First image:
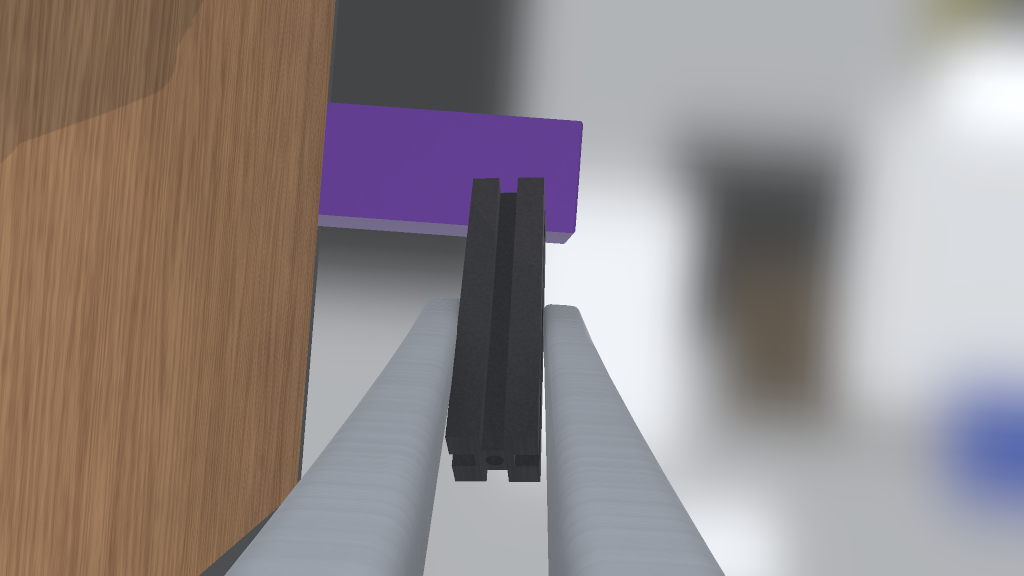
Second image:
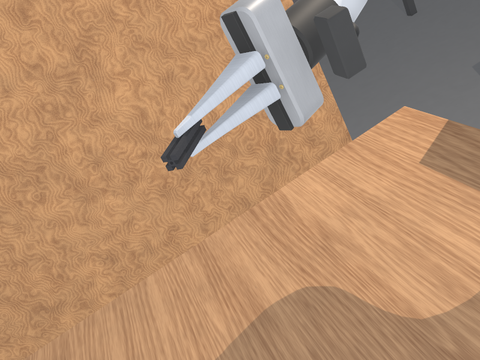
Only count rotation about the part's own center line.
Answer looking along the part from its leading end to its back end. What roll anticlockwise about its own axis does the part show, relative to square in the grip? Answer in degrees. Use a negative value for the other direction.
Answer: -6
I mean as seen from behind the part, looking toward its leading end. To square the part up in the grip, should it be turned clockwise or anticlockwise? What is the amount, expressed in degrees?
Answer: 6° clockwise
